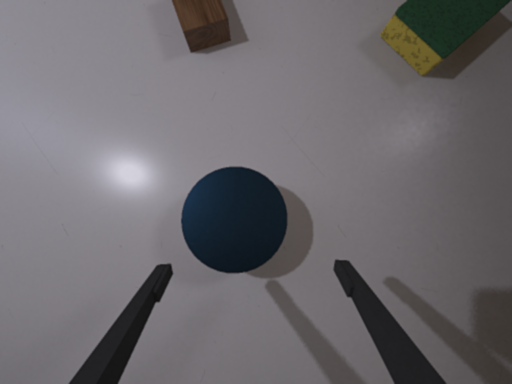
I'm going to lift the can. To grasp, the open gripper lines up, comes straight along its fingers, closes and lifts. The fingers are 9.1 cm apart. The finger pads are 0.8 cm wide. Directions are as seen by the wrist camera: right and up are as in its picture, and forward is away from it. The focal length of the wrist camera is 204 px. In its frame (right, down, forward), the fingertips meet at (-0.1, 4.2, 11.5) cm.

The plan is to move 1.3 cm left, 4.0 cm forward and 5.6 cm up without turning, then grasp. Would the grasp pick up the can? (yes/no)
no

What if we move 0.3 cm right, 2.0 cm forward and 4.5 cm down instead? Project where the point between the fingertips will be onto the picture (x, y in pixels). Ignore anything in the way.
(258, 322)

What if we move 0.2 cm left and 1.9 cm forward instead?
(250, 255)

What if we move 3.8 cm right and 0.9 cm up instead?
(321, 249)

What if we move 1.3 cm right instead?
(276, 266)

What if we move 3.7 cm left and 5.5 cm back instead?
(128, 333)

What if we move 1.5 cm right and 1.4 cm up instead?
(280, 241)

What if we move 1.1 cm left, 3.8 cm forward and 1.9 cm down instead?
(239, 273)

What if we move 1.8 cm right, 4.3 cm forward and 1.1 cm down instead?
(277, 259)
